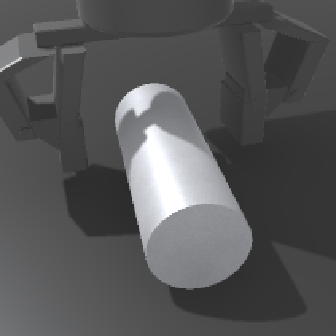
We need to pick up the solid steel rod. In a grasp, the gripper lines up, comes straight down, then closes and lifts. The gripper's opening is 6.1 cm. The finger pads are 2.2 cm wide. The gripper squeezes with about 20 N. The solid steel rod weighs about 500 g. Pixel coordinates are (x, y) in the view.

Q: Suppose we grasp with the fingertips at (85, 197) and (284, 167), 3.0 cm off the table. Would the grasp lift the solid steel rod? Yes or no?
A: No
